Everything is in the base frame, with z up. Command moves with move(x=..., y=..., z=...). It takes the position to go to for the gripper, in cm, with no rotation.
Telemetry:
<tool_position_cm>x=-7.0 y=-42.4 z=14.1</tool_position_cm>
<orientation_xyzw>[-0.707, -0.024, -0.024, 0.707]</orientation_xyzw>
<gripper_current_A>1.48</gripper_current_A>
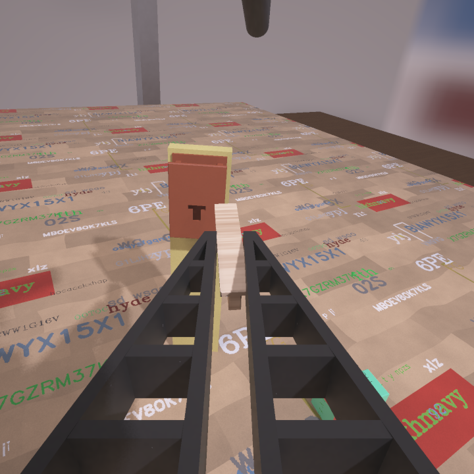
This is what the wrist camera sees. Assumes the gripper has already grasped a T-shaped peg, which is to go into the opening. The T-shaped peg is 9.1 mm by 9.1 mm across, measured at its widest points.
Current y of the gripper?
-42.4

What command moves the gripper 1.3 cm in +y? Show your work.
Now at x=-7.0 y=-42.4 z=14.1
Move by x=0.0 y=1.3 z=0.0
x: -7.0 + 0.0 = -7.0
y: -42.4 + 1.3 = -41.1
z: 14.1 + 0.0 = 14.1
Final answer: move(x=-7.0, y=-41.1, z=14.1)
